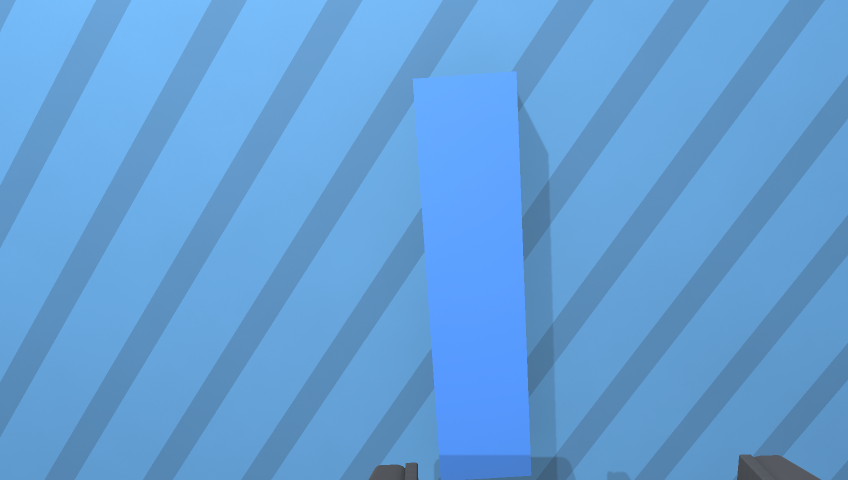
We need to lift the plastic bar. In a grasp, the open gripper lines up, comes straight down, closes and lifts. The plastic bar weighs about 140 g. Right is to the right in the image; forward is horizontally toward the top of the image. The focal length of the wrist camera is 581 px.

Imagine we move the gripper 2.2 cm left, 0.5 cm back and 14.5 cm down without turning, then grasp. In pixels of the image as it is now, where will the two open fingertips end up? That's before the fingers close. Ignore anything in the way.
(370, 296) and (512, 292)

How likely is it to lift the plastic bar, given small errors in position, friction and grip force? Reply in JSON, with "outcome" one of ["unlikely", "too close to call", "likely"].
{"outcome": "unlikely"}
